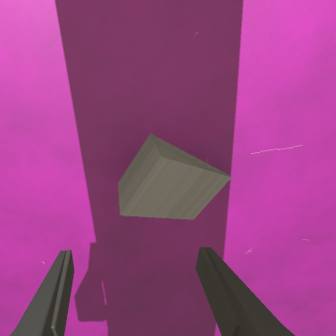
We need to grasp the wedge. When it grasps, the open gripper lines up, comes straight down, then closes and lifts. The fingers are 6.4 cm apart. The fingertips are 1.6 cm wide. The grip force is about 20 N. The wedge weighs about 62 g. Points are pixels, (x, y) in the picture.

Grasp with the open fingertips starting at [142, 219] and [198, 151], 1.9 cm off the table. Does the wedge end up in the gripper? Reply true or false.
true
